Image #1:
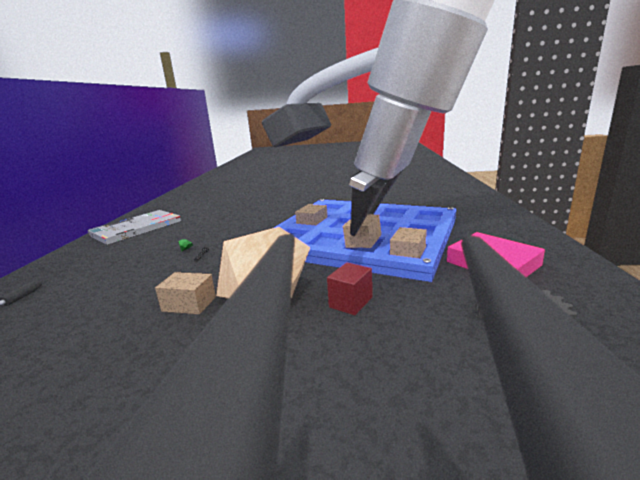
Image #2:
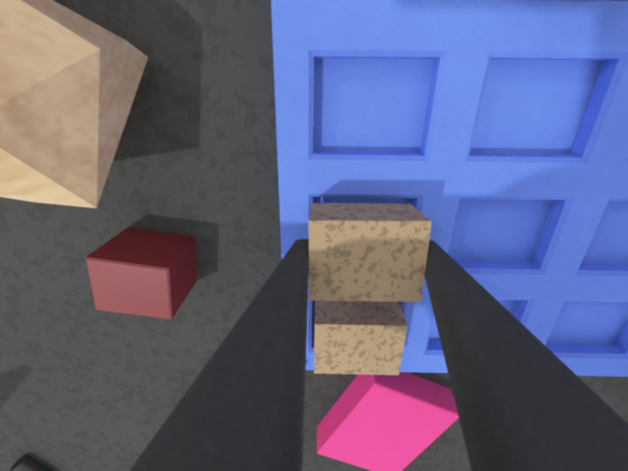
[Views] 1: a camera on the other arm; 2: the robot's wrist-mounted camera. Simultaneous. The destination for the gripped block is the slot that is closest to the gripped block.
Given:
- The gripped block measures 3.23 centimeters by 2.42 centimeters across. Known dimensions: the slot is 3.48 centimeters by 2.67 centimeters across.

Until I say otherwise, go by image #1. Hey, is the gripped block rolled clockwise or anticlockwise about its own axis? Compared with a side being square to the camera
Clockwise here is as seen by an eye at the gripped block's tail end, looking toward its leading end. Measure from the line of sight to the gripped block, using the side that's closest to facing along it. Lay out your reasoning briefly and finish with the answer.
Across its leading end, its midline runs from [351, 240] to [376, 241]
Square to the camera, that would run from [351, 242] to [377, 239]
So it's rolled about 22° clockwise
So: Clockwise

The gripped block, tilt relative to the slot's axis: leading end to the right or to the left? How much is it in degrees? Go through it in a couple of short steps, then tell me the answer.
Leading end at [364, 240]
10 mm back along its center line: [362, 230]
If it were straight, that would be at [363, 230]
The difference has a component of 1.1 px to the left
At about 1.1 px/mm, that's 1.1 / 1.1 = 1.0 mm
Its tail end leans asin(1.0 / 10) = 6° that way, so its leading end points to the right
So: 6° right

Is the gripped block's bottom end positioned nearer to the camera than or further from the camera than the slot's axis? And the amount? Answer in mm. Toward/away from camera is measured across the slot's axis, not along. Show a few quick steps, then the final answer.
Image #1: leading end at [364, 240], slot at [364, 242]
Image #2: leading end at [358, 238], slot at [362, 235]
Let g be the gap along the axis, d the offset away from image #1's camera, and s the offset to the right in image #1
s ≈ -0.7 mm
In image #1 it looks 1.8 mm out along the axis: 0.92 g + 0.39 d = 1.8
In image #2 it looks -1.5 mm across the axis (right is positive): 1.0 d + 0.02 s = -1.5
Solving: g = 2.6 mm, d = -1.5 mm
So: 1.5 mm nearer
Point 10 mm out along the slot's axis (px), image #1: [364, 232]
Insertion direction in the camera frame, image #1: [0.07, 0.93, 0.35]
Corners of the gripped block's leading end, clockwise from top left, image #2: [310, 202], [410, 203], [403, 271], [311, 270]
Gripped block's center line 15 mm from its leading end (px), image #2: [364, 255]
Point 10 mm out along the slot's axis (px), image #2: [366, 248]
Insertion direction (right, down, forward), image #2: [0.02, -0.43, 0.90]
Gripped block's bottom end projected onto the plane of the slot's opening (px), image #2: [357, 234]
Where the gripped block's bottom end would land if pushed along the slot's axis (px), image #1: [364, 243]
